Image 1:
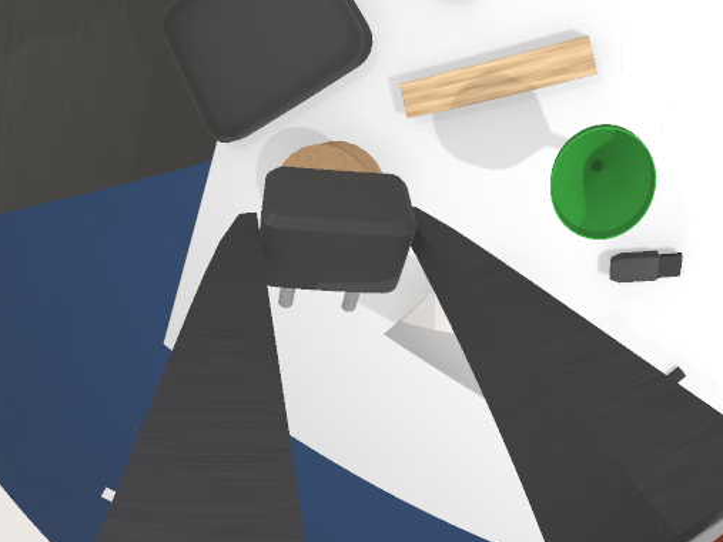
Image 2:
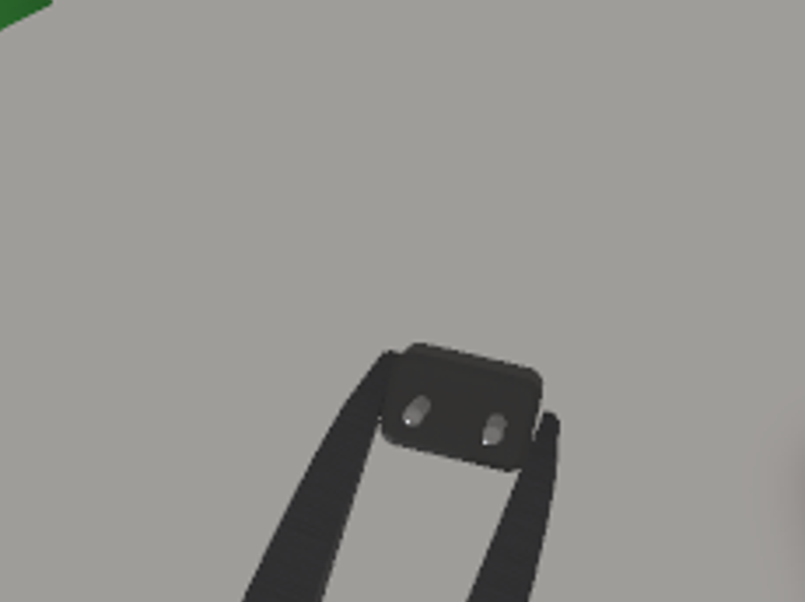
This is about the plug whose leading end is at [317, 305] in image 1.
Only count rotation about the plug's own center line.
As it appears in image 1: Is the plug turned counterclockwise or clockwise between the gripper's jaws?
Clockwise
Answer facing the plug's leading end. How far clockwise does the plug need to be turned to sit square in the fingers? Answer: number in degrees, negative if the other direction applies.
8.0
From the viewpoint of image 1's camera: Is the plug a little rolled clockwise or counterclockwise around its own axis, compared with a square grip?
Clockwise
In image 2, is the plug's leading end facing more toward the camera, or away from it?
Toward
